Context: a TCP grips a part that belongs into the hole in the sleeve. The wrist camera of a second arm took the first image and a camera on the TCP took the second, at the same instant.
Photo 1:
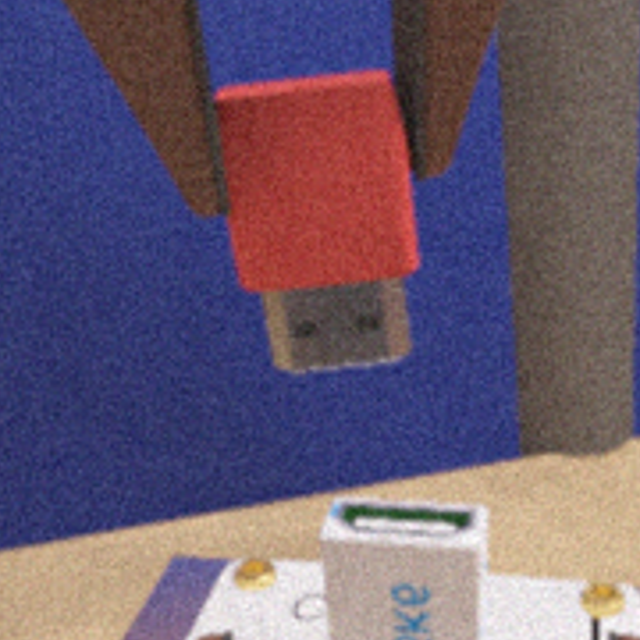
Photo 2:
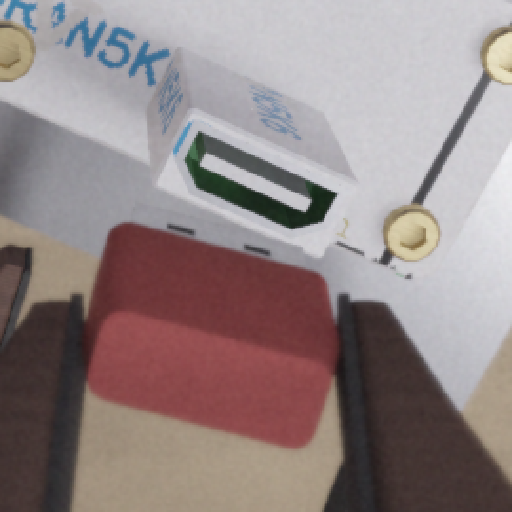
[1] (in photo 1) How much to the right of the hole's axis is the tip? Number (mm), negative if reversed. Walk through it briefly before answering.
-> Tip at x=343, y=359, hole at x=404, y=519
Gap along the axis ≈ 19.7 mm
Pushed straight in, it lands at x=353, y=521
Its miss has a component of 51.5 px to the left
Scale that way ≈ 8.88 px/mm
Offset = 51.5 / 8.88 = 5.8 mm
Answer: -5.8

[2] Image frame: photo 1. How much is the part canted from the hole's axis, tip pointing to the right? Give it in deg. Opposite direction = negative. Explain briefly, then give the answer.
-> Tip at x=343, y=359
20 mm back along its center line: x=313, y=158
If it were straight, that would be at x=330, y=157
The difference has a component of 17.5 px to the left
At about 10.83 px/mm, that's 17.5 / 10.83 = 1.6 mm
Its rear end leans asin(1.6 / 20) = 5° that way, so its tip points to the right
Answer: 5

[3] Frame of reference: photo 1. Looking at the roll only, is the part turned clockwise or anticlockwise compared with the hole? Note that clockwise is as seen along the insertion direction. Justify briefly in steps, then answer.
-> Across its tip, its midline runs from x=275, y=366 to x=411, y=352
Matched to the hole, that would run from x=277, y=361 to x=410, y=356
So it's rolled about 10° anticlockwise
Answer: Anticlockwise

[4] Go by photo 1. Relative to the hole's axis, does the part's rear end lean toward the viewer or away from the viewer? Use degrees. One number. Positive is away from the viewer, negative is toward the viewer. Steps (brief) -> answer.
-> If it were straight, the part would be seen about 67° from end-on
It's seen about 68° from end-on
Its rear end leans 68 - 67 = 1° away from the viewer, so its tip points toward the viewer
Answer: 1

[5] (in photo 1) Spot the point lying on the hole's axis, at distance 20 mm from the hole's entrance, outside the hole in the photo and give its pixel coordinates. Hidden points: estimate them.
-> x=399, y=354

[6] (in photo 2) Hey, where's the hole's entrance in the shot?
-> x=256, y=185

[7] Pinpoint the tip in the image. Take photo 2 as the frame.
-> x=211, y=248

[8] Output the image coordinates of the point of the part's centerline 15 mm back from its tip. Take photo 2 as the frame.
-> x=210, y=316

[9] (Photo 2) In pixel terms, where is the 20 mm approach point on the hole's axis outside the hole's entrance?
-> x=280, y=265

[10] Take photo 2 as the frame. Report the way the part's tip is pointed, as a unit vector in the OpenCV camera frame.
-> [0.00, -0.27, 0.96]

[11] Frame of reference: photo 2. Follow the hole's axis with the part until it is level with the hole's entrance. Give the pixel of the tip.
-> x=197, y=171

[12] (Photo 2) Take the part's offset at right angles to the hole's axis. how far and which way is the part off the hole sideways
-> 5.1 mm left
